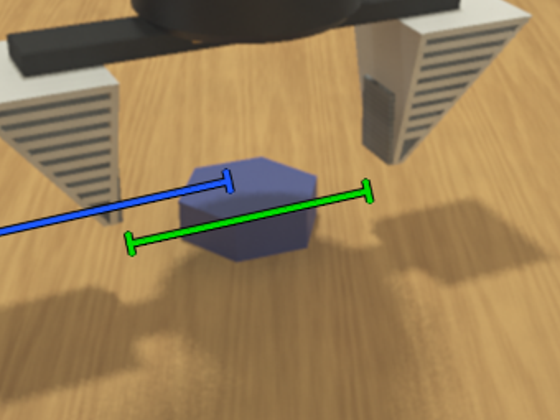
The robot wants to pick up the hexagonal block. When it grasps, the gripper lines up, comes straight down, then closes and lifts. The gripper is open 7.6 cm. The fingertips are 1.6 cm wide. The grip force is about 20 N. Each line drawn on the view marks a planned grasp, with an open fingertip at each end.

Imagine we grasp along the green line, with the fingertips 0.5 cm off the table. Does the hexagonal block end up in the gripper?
Yes
